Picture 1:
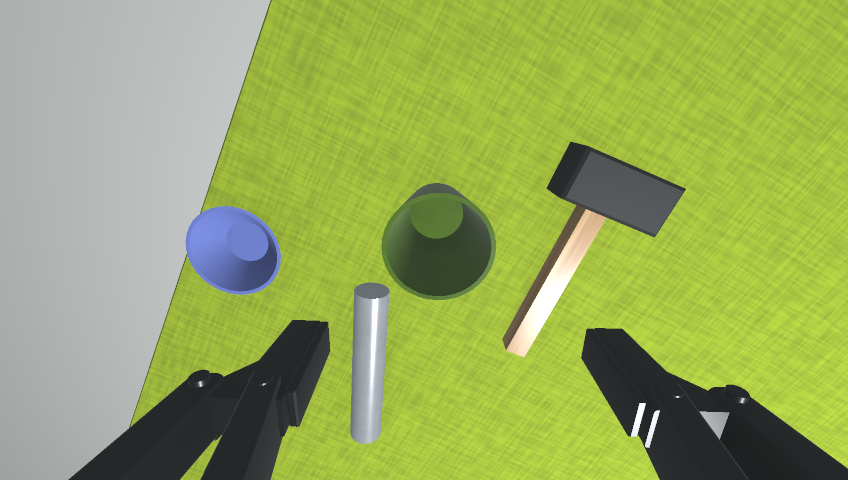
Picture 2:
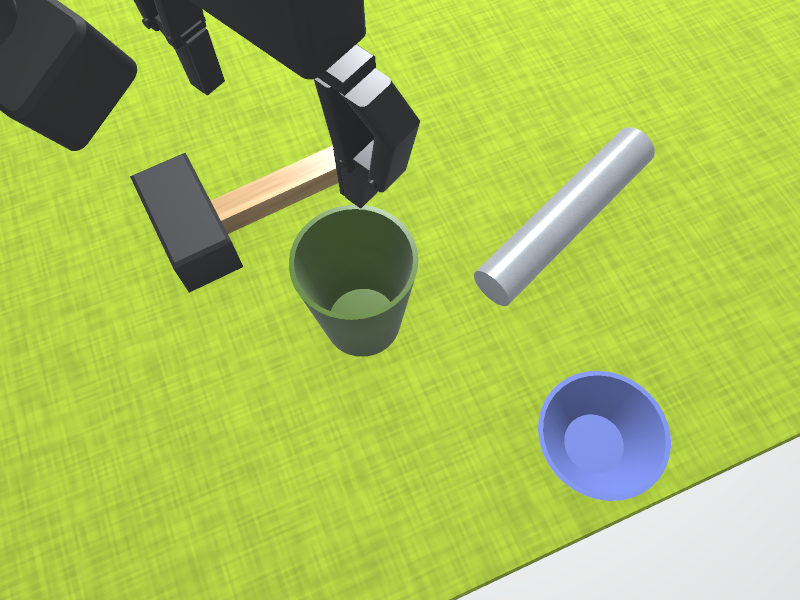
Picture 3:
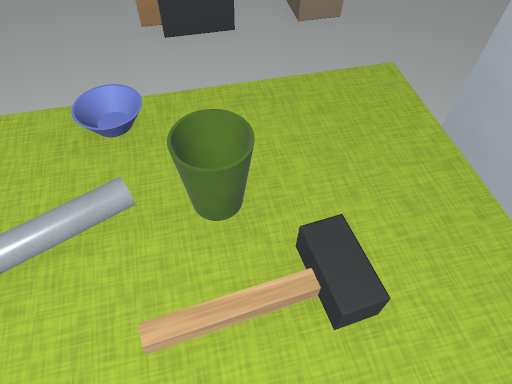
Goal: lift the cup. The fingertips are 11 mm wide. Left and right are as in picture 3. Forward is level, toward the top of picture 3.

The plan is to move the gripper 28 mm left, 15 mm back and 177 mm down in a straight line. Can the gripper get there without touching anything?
No.
